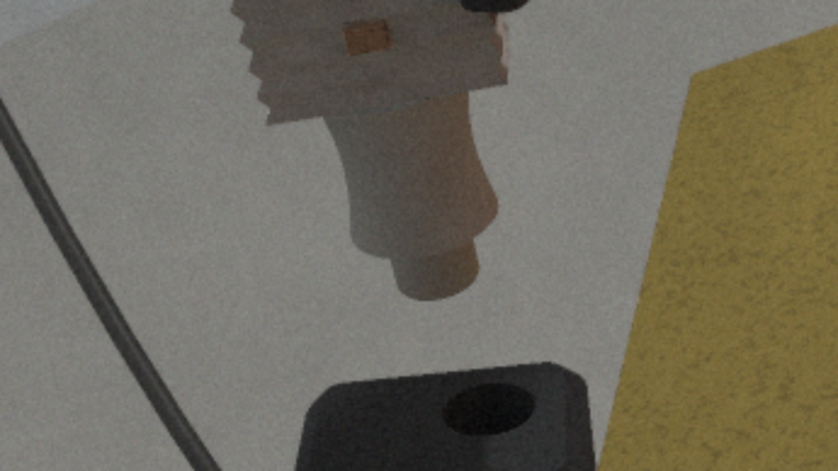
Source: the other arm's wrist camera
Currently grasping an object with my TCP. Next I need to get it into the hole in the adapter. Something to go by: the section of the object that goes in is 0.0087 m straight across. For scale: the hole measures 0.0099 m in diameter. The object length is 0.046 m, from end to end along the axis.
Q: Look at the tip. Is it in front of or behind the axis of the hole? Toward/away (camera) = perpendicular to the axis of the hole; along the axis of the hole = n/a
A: Behind
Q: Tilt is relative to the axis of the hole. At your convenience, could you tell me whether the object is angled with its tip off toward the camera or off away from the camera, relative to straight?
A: Away
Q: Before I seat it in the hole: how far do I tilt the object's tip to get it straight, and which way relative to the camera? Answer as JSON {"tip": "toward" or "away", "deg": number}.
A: {"tip": "toward", "deg": 2.3}
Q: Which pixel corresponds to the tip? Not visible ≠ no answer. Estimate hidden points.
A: (438, 278)
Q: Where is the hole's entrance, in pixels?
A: (489, 408)
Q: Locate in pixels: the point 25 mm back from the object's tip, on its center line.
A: (382, 46)
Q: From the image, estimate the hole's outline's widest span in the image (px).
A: 93 px
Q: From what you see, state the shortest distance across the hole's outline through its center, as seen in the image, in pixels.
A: 51 px
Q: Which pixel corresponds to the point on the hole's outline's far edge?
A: (484, 383)
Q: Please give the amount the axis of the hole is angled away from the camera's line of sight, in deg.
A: 56.5°
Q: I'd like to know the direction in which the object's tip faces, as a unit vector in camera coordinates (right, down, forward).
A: [0.19, 0.73, 0.66]
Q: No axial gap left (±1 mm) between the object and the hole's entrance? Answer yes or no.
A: No
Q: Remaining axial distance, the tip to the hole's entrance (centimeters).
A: 1.4 cm
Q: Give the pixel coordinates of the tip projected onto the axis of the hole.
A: (470, 290)
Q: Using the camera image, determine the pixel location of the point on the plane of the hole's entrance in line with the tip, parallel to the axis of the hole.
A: (459, 395)
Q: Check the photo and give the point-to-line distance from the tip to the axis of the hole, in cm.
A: 0.5 cm
